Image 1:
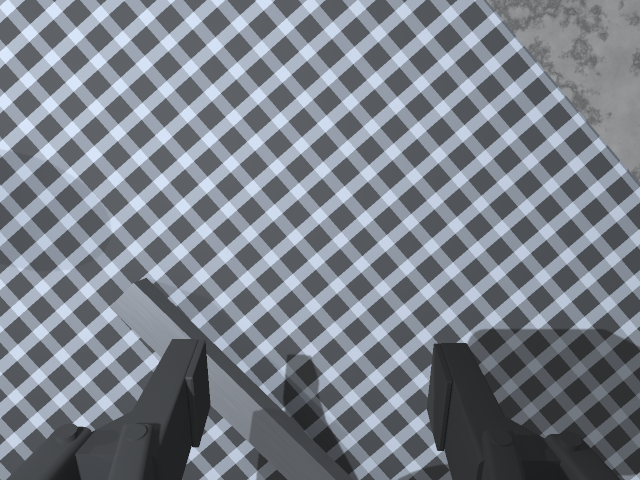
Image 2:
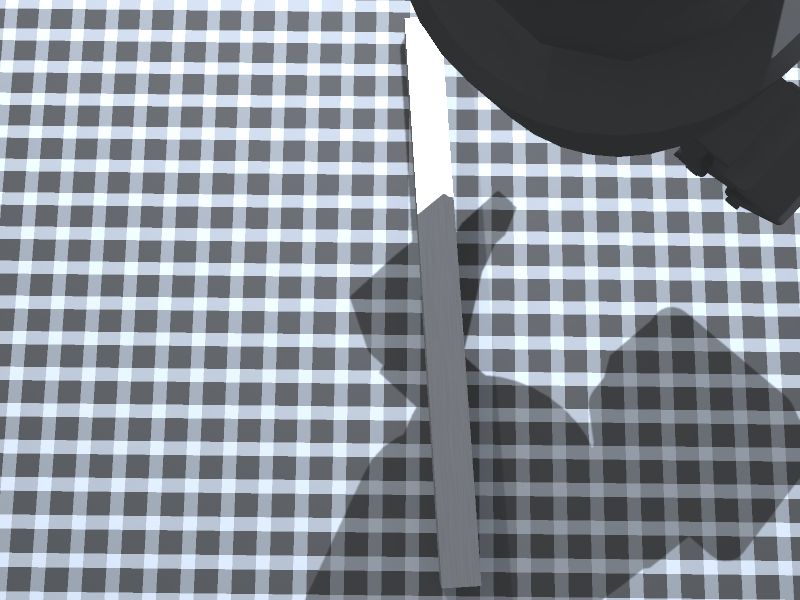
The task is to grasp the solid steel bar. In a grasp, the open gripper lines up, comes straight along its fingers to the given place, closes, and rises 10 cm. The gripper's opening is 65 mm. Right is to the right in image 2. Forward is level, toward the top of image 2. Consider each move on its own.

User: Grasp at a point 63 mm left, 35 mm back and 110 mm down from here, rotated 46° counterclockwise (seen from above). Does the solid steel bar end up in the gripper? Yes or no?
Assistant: Yes

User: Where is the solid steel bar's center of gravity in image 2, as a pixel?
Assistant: (440, 291)

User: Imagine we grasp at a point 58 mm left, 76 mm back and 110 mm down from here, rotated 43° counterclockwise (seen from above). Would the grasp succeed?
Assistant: Yes.

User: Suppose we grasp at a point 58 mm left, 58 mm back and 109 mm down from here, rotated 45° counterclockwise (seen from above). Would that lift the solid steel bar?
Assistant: Yes.

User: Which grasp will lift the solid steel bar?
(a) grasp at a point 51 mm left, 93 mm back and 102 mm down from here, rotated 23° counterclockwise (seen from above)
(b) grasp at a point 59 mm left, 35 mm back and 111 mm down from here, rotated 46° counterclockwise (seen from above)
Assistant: (b)

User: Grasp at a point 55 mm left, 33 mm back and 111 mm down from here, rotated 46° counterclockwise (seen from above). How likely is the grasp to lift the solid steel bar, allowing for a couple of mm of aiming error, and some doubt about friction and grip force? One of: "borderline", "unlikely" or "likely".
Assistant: likely
